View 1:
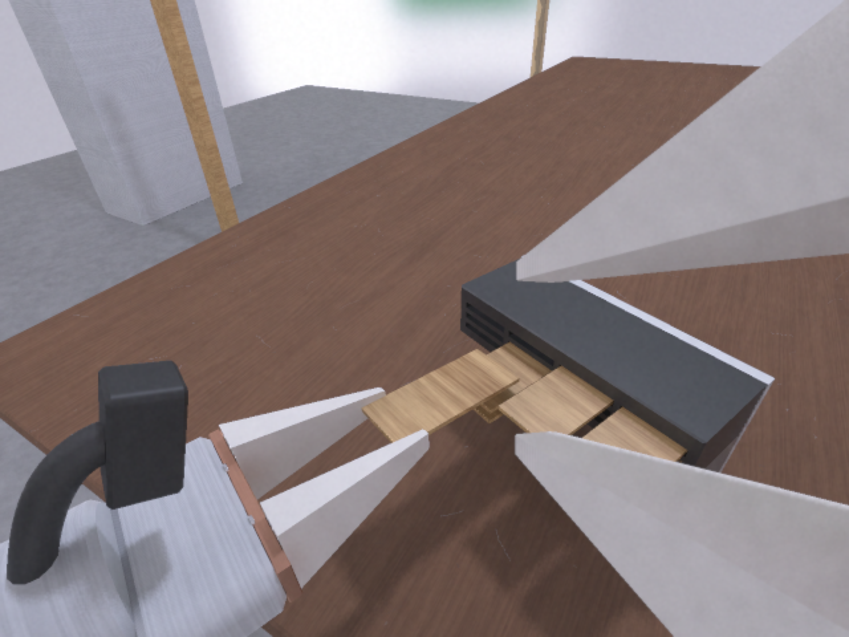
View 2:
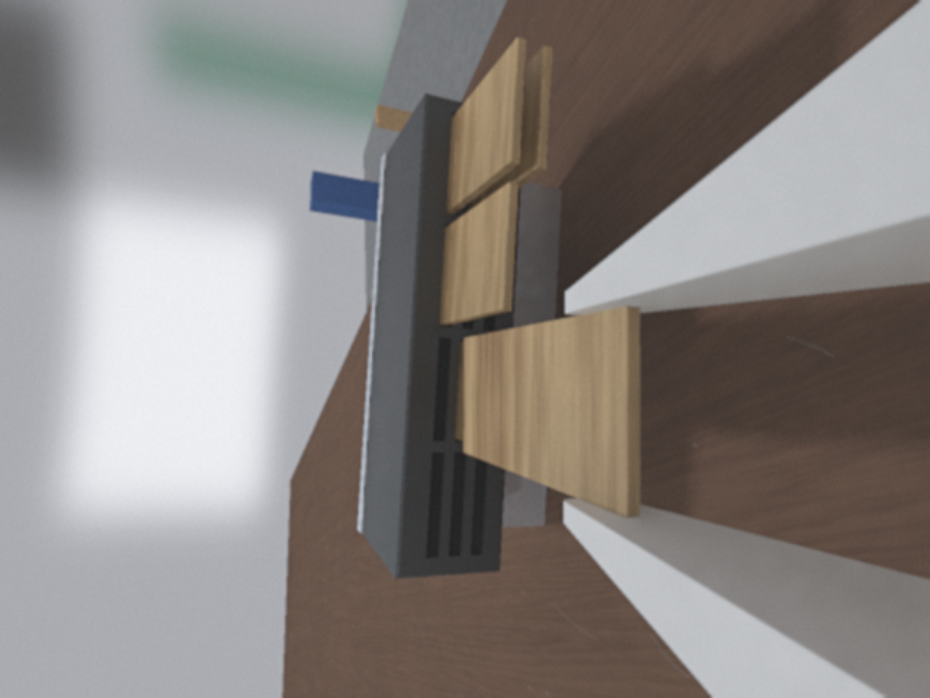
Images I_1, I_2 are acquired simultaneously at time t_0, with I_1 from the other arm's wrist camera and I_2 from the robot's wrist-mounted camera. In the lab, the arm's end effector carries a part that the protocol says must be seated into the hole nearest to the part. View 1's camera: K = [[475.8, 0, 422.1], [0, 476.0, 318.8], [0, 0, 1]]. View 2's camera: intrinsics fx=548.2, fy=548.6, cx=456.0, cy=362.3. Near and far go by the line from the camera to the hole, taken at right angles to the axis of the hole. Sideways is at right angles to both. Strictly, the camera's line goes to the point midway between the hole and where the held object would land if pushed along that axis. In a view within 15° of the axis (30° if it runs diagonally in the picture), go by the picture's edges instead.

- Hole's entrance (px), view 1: x=530, y=347
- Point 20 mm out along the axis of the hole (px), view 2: x=461, y=391
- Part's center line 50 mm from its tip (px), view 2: x=539, y=402
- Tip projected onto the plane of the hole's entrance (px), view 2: x=439, y=391
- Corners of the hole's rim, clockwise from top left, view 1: x=508, y=330, x=554, y=360, x=553, y=366, x=508, y=336
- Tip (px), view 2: x=468, y=395
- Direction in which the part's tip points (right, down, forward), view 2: [-0.31, 0.02, 0.95]
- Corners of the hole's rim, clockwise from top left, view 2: x=439, y=336, x=451, y=337, x=445, y=441, x=432, y=441
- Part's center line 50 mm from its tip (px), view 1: x=433, y=399
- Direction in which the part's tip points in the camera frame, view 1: [0.80, -0.35, 0.49]
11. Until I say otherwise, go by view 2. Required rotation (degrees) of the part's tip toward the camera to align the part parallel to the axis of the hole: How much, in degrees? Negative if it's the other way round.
2
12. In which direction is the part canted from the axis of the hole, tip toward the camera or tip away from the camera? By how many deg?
Away, 2 deg
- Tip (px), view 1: x=497, y=364
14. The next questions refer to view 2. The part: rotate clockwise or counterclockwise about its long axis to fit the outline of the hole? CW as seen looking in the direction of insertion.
Clockwise
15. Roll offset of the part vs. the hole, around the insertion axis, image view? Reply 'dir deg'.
ccw 3
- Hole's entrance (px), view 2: x=442, y=389
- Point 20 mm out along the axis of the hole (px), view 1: x=507, y=361
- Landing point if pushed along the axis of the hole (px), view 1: x=529, y=346
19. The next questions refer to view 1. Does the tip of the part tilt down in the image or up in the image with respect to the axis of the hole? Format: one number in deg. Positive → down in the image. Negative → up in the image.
1
